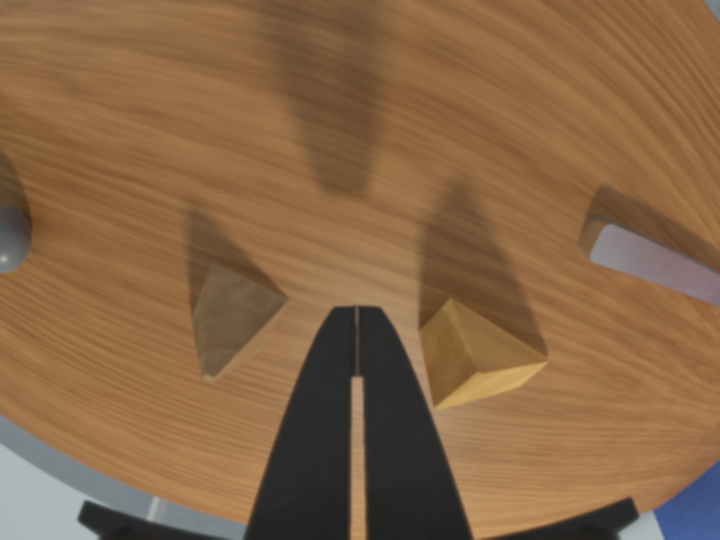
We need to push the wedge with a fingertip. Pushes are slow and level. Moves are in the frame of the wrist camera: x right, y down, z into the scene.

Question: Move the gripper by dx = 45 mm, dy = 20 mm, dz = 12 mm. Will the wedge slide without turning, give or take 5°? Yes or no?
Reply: No
